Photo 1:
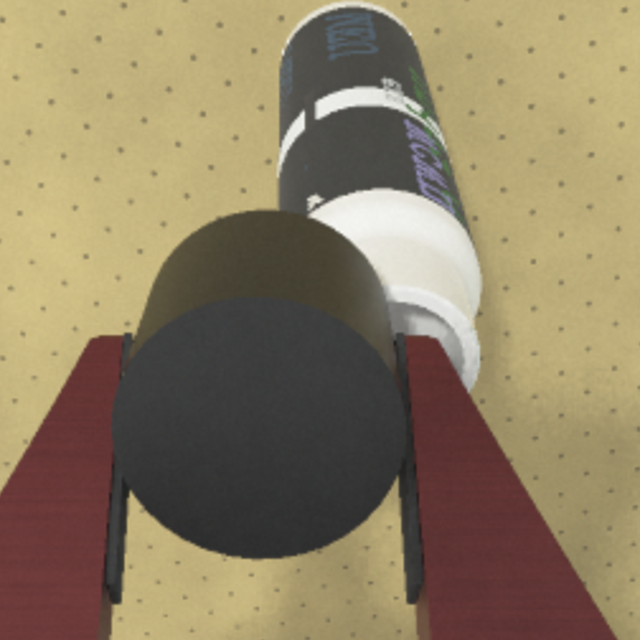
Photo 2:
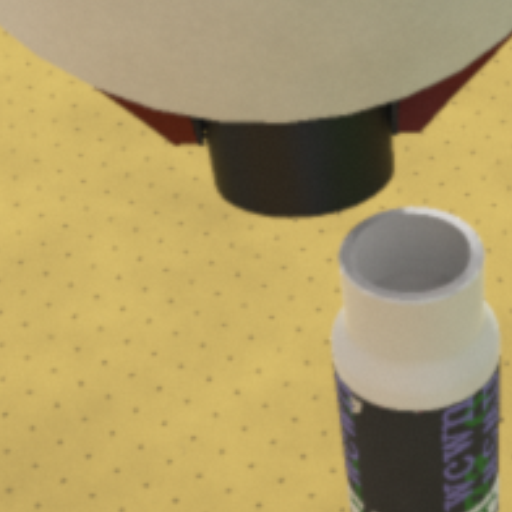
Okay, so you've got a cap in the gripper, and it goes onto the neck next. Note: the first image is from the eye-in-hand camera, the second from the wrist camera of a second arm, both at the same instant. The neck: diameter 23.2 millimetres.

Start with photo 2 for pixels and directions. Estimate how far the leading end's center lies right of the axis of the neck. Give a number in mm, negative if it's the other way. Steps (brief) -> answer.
Leading end at [305, 173], neck at [411, 252]
Gap along the axis ≈ 8.1 mm
Pushed straight on, it lands at [310, 213]
Its miss has a component of 97.4 px left
Scale that way ≈ 6.26 px/mm
Offset = 97.4 / 6.26 = 15.6 mm
So: -15.6
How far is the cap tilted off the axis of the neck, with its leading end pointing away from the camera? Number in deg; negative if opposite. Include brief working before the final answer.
If it were straight, the cap would be seen about 52° from end-on
It's seen about 62° from end-on
Its tail end leans 62 - 52 = 10° farther from the camera, so its leading end points closer to the camera
So: -10
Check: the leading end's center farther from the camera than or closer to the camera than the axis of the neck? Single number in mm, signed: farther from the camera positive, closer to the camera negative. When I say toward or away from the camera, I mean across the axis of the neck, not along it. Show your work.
Photo 2: leading end at [305, 173], neck at [411, 252]
Photo 1: leading end at [267, 324], neck at [389, 365]
Let g be the gap along the axis, d the offset away from photo 2's camera, and s the offset to the right in photo 2
s ≈ -15.5 mm
In photo 2 it looks 12.9 mm out along the axis: 0.76 g + 0.65 d + 0.03 s = 12.9
In photo 1 it looks -6.5 mm out along the axis: 0.57 g - 0.81 d + 0.14 s = -6.5
Solving: g = 8.1 mm, d = 11.1 mm
So: 11.1
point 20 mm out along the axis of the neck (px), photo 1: [402, 465]
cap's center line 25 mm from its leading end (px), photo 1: [258, 425]
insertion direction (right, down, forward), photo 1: [0.01, -0.49, 0.87]
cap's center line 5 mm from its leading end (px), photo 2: [301, 144]
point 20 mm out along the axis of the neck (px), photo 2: [406, 147]
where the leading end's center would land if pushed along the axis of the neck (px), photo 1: [268, 288]
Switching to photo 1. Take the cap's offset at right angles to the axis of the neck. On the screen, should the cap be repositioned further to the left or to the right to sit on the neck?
It should be repositioned further to the right.
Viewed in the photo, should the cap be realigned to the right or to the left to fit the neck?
Right
